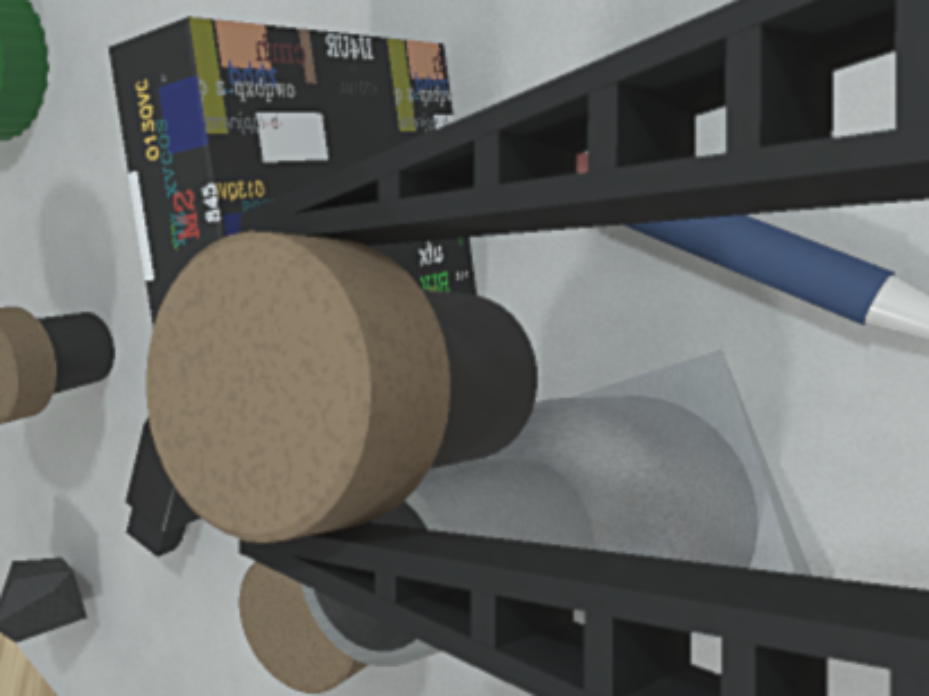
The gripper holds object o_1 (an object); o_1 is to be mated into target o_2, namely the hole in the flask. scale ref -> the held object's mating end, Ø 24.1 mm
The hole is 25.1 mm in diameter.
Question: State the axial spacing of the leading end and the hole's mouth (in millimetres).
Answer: 4.8
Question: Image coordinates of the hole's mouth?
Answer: (371, 568)
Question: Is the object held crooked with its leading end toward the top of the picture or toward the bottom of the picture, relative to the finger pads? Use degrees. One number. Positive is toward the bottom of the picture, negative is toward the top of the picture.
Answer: -1.3
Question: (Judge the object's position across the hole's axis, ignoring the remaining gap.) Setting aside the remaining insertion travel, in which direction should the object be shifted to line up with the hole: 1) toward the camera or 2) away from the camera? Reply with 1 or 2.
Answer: 2
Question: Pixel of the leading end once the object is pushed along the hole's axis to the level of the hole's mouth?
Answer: (481, 377)
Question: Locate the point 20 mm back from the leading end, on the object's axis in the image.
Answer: (372, 381)
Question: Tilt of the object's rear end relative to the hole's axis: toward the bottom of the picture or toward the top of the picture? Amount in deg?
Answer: 1.2° down
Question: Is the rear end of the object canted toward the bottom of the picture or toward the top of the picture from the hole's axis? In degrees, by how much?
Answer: 1.2° down
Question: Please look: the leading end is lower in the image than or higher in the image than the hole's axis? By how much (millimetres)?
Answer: 25.6 mm higher
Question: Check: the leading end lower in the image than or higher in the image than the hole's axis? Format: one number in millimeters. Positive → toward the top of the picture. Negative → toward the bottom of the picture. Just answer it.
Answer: 25.6
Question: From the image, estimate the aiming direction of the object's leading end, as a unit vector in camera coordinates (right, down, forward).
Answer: [0.71, -0.02, 0.70]
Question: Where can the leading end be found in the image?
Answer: (462, 377)
